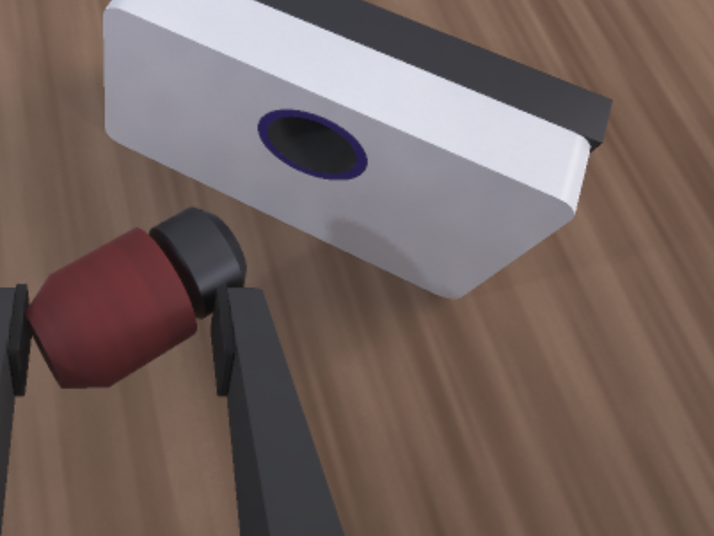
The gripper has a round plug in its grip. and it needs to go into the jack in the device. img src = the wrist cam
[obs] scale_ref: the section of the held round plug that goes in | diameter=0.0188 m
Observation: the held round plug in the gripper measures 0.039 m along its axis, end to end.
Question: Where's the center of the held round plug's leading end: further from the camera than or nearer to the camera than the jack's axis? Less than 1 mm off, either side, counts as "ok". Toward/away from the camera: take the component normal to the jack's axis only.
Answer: Nearer
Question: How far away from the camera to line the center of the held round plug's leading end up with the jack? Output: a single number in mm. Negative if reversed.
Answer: 4.6
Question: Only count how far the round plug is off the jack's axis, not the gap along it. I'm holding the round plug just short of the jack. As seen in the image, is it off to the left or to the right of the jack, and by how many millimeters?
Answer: To the left, 6.9 mm
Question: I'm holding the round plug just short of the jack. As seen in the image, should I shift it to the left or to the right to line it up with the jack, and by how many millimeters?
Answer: To the right, 6.9 mm
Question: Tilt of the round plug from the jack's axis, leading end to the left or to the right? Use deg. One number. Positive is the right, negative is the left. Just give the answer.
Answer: 31
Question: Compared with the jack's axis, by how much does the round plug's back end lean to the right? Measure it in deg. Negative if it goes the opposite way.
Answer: -31
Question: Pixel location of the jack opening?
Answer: [310, 146]
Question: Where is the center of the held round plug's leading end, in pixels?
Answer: [225, 244]
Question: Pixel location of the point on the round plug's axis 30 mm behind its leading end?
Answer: [86, 325]
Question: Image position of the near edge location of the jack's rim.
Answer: [322, 123]
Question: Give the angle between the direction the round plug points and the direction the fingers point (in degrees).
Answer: 61°
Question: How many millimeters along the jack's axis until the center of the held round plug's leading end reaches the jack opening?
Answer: 30.1 mm
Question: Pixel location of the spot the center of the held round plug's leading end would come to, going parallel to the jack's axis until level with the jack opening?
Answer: [284, 121]
